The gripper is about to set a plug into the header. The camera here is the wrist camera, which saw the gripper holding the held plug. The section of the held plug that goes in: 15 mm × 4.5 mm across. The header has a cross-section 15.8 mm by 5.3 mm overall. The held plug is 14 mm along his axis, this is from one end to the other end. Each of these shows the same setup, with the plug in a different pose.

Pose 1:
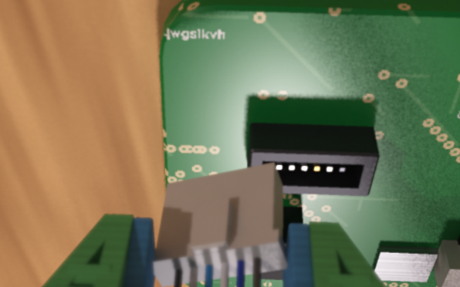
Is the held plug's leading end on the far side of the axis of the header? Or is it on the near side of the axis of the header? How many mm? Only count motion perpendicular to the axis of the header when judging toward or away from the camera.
Near side, 10.7 mm
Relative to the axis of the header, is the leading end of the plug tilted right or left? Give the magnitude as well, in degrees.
Right, 2 degrees
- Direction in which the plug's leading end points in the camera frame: [0.08, -0.74, 0.67]

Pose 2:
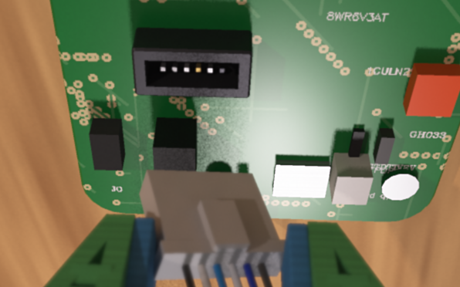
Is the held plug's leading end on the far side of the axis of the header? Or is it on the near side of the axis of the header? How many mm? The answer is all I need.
Near side, 3.1 mm
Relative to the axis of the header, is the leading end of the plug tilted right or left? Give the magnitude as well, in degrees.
Left, 17 degrees
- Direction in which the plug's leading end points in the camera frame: [-0.25, -0.75, 0.62]

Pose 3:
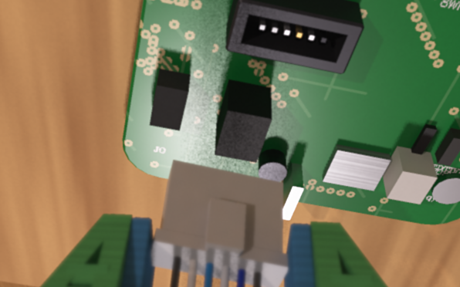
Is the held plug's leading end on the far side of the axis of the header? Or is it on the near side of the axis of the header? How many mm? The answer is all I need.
Far side, 4.5 mm
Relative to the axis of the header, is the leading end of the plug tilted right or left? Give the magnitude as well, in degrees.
Right, 2 degrees
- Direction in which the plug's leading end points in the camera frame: [0.08, -0.77, 0.64]

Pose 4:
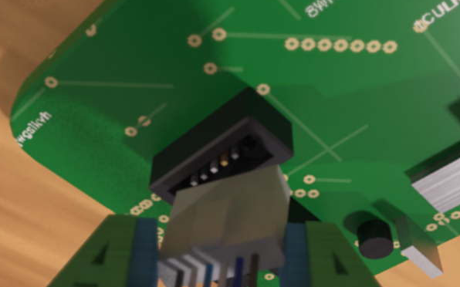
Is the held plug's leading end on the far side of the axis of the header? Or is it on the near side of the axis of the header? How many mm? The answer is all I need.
Far side, 0.1 mm
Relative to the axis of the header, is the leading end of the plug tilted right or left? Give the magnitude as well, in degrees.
Right, 7 degrees
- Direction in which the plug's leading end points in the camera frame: [0.16, -0.67, 0.72]

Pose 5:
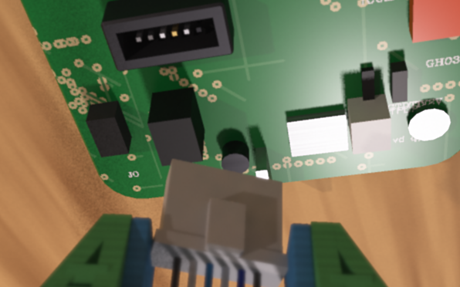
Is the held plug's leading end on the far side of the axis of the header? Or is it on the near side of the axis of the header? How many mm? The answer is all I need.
Far side, 2.7 mm
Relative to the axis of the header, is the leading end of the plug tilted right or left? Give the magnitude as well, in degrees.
Right, 1 degree
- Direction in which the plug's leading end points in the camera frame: [0.07, -0.78, 0.63]

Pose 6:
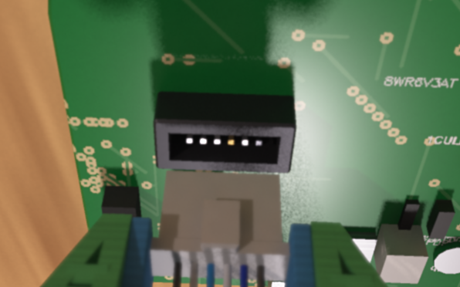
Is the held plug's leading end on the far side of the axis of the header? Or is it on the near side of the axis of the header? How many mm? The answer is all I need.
0.0 mm
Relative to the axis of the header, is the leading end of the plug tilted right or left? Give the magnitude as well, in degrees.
0 degrees
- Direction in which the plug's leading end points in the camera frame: [0.05, -0.74, 0.67]

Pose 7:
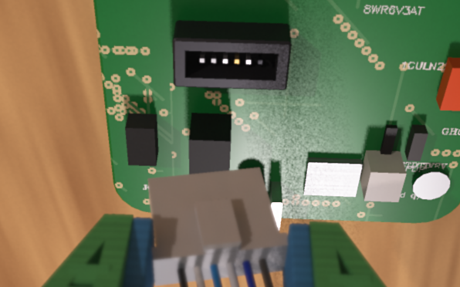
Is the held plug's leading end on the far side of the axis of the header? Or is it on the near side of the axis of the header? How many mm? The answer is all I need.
Near side, 0.5 mm
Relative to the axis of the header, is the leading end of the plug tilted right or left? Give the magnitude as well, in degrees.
Left, 12 degrees
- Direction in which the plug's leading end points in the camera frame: [-0.16, -0.73, 0.66]

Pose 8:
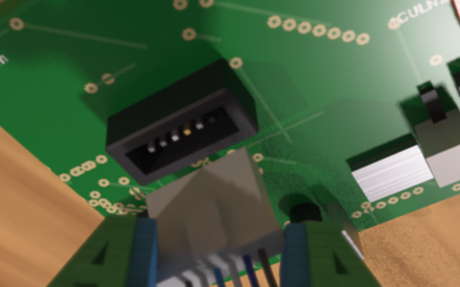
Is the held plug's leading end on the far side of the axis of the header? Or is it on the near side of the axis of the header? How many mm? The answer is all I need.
Far side, 1.5 mm
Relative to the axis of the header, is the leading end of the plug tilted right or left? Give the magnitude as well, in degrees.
Left, 9 degrees
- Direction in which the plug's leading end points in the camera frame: [-0.20, -0.79, 0.59]
